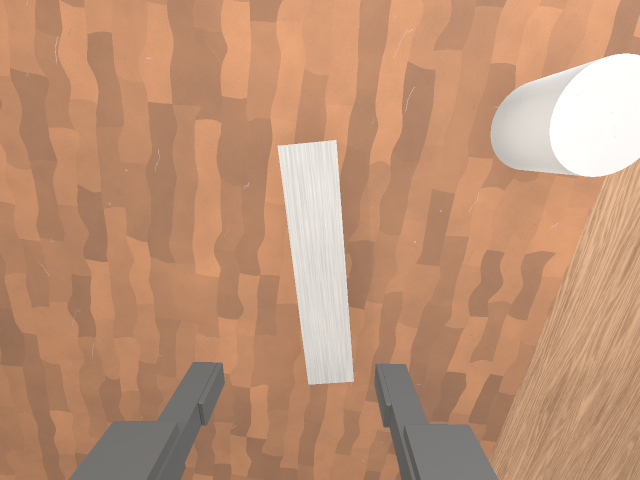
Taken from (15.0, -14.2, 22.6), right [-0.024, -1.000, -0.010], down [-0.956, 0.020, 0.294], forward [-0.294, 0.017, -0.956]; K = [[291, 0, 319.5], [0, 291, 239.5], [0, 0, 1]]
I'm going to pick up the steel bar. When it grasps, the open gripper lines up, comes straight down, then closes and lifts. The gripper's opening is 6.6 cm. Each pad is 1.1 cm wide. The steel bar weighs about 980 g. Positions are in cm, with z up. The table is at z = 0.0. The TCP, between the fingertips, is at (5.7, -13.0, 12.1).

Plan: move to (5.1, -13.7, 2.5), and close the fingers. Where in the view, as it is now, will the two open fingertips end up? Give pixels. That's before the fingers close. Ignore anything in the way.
(275, 286) and (362, 287)

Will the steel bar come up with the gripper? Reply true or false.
false
